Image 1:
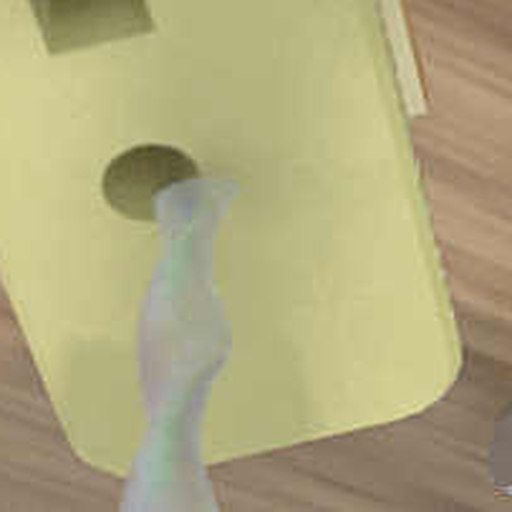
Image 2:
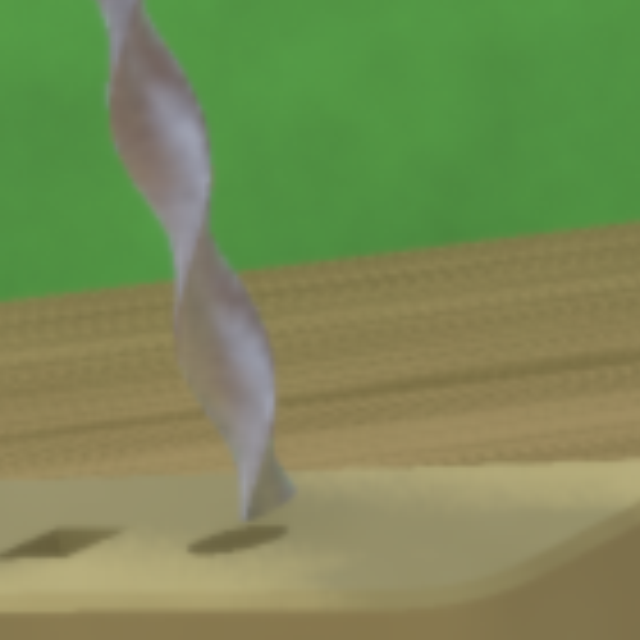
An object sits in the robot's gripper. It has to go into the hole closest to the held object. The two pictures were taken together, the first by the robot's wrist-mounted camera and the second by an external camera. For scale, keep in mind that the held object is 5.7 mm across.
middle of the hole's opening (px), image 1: (151, 183)
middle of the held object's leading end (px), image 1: (196, 194)
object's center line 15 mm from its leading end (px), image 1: (183, 368)
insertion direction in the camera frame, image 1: [-0.10, -0.49, 0.86]
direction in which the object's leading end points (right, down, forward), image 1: [0.00, -0.50, 0.86]
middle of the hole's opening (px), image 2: (238, 539)
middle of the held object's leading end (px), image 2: (268, 504)
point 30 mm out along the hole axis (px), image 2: (137, 57)
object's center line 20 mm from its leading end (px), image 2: (178, 196)
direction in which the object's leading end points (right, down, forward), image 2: [0.28, 0.94, 0.21]
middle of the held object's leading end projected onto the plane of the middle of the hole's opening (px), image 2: (273, 526)
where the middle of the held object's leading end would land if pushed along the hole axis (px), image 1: (195, 180)
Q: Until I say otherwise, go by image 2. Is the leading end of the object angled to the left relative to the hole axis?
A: no
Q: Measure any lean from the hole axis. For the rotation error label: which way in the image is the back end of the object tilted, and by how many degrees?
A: Left, 4°
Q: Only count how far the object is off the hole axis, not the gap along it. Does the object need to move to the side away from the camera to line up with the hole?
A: No
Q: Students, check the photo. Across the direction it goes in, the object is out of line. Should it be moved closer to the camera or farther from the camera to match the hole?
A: Closer
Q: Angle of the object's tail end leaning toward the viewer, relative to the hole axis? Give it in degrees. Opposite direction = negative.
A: +4
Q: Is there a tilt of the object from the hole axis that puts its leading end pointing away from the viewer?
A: yes
